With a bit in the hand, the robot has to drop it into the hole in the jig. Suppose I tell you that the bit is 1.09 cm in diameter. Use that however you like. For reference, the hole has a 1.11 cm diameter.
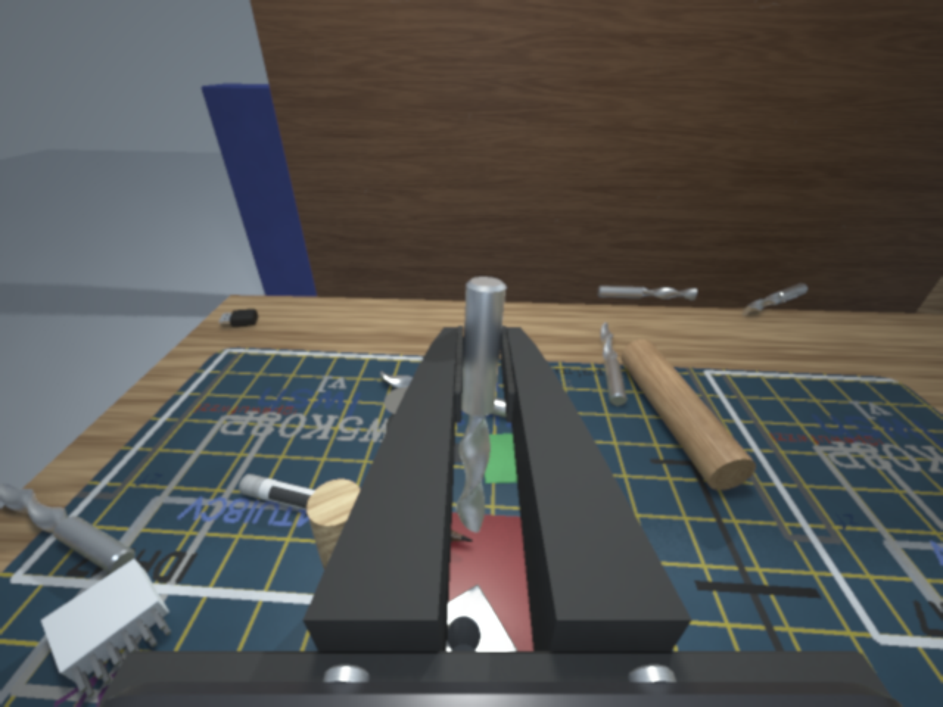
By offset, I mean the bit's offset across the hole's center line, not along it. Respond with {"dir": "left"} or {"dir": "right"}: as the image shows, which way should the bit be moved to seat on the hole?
{"dir": "left"}

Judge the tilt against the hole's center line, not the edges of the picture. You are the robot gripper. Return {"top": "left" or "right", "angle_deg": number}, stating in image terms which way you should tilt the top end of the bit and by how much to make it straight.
{"top": "left", "angle_deg": 2}

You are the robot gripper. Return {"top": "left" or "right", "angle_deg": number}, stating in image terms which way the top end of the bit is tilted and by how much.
{"top": "right", "angle_deg": 2}

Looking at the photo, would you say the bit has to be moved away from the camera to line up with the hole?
No

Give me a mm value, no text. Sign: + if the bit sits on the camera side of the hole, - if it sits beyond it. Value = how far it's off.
-32

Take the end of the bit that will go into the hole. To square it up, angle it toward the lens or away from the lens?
Away from the lens

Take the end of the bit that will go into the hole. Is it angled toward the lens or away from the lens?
Toward the lens

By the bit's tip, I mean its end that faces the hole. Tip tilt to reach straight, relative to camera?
9° away from the camera.
